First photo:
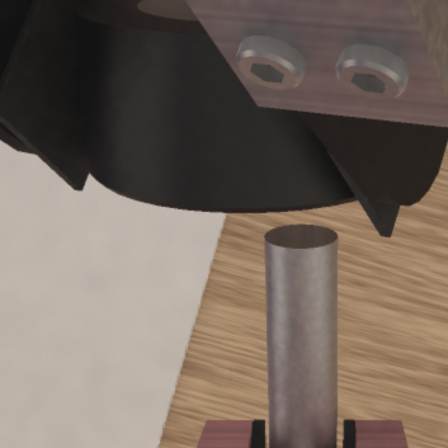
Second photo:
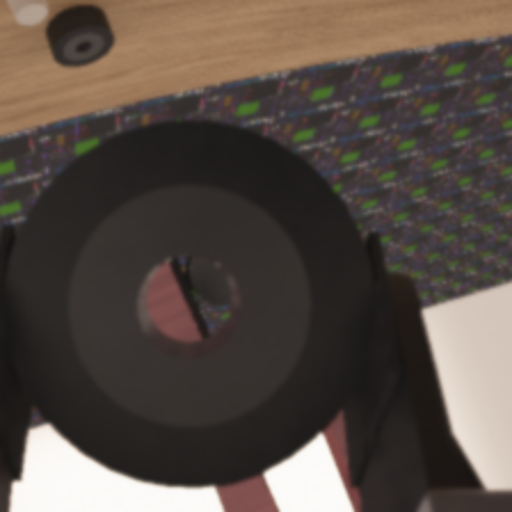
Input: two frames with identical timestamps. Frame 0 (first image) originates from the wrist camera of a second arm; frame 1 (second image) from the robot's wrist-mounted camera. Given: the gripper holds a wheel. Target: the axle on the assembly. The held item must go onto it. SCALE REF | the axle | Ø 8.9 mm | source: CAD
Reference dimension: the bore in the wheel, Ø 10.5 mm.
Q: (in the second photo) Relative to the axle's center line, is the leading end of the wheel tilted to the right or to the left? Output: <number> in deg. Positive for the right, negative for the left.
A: 0
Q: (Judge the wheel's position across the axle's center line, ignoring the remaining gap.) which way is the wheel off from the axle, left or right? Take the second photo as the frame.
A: left
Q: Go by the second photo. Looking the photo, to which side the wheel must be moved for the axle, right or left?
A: Right
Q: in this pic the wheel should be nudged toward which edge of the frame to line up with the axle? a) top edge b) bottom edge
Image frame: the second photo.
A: a
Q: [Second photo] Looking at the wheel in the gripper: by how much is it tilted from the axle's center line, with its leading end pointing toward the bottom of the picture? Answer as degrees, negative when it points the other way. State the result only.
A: 0
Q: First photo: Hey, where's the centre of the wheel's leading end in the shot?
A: [254, 163]
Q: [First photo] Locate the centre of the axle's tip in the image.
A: [301, 236]
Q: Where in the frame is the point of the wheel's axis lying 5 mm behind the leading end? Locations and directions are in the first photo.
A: [253, 121]
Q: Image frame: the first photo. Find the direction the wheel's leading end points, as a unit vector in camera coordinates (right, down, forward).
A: [0.00, 0.91, 0.41]
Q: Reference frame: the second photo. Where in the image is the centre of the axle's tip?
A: [223, 272]
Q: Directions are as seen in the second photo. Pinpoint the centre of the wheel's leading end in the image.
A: [189, 298]
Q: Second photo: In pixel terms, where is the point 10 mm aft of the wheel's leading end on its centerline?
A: [189, 302]
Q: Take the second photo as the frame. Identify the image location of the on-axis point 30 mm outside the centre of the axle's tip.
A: [235, 277]
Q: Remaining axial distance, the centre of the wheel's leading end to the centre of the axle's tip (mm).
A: 9.3 mm
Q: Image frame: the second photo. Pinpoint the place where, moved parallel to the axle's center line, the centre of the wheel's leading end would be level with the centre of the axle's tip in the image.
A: [189, 295]
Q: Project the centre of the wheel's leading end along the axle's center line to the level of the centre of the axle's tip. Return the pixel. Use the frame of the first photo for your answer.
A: [256, 238]
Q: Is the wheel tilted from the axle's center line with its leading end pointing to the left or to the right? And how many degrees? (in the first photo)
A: 0°
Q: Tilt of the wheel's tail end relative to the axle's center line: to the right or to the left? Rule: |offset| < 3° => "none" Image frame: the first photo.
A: none
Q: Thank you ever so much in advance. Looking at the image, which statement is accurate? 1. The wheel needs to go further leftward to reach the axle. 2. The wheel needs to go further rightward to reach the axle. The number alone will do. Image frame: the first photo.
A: 2
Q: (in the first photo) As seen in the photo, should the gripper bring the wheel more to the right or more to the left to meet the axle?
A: It should bring it more to the right.
